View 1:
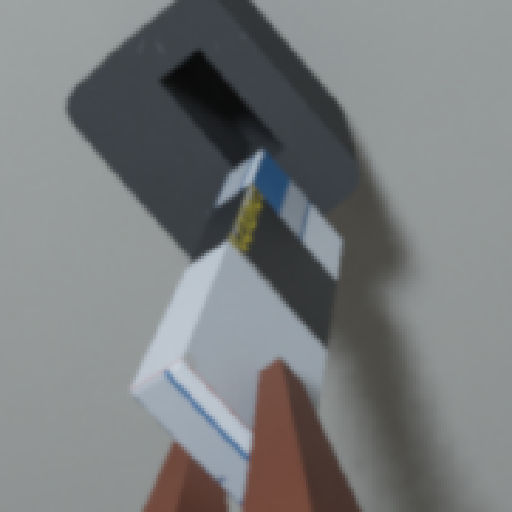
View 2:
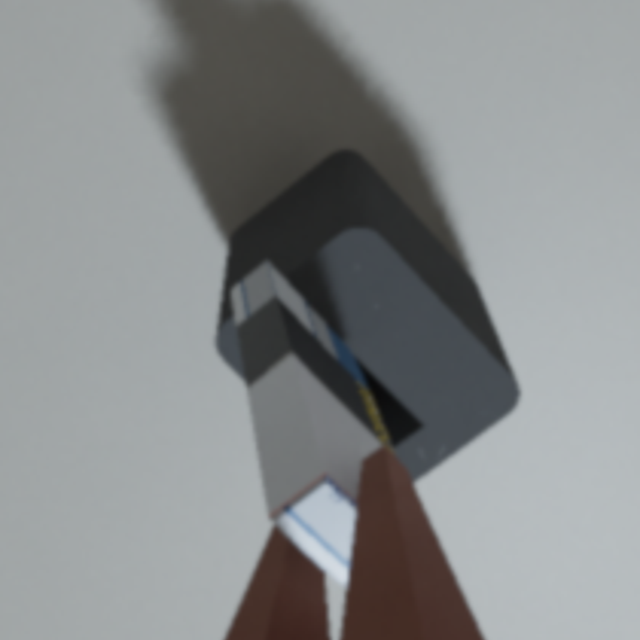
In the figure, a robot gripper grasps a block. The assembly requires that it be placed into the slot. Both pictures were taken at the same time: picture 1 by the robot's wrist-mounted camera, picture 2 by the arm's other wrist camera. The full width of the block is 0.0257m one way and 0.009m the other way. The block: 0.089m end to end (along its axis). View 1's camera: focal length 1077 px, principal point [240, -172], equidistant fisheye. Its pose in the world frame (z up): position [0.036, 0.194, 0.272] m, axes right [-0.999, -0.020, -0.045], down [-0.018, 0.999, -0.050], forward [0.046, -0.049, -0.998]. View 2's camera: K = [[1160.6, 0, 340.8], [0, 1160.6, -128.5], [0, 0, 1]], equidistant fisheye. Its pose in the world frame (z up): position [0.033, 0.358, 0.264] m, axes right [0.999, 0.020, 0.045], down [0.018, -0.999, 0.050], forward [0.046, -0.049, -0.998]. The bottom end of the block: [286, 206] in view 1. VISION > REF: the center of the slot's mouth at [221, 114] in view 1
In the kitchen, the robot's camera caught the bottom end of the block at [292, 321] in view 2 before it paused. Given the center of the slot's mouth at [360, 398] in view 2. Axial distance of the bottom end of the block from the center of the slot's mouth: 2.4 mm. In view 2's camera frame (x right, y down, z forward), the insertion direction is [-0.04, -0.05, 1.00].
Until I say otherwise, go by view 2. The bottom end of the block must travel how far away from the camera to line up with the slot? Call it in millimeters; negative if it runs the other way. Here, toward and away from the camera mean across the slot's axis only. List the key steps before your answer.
View 2: tip at [292, 321], slot at [360, 398]
View 1: tip at [286, 206], slot at [221, 114]
Let g be the gap along the axis, d the offset away from view 2's camera, and s the offset to the right in view 2
s ≈ -12.2 mm
In view 2 it looks -16.8 mm out along the axis: 0.49 g + 0.87 d + 0.05 s = -16.8
In view 1 it looks 14.9 mm out along the axis: 0.22 g - 0.92 d + 0.32 s = 14.9
Solving: g = 2.3 mm, d = -19.9 mm
Final answer: +19.9
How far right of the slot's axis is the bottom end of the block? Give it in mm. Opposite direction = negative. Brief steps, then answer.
Tip at [292, 321], slot at [360, 398]
Gap along the axis ≈ 2.4 mm
Pushed straight in, it lands at [291, 315]
Its miss has a component of 62.0 px left
Scale that way ≈ 5.08 px/mm
Offset = 62.0 / 5.08 = 12.2 mm
Final answer: -12.2
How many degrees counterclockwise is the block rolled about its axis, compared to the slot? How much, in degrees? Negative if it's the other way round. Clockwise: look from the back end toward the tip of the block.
-1
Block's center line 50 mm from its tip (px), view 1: [255, 316]
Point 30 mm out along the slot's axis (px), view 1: [211, 150]
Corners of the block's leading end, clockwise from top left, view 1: [234, 173], [263, 151], [338, 238], [308, 259]
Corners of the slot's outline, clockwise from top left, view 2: [294, 369], [337, 337], [424, 426], [382, 456]
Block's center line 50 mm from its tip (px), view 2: [324, 431]
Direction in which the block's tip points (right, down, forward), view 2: [-0.14, 0.03, 0.99]
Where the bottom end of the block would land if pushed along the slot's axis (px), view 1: [286, 203]
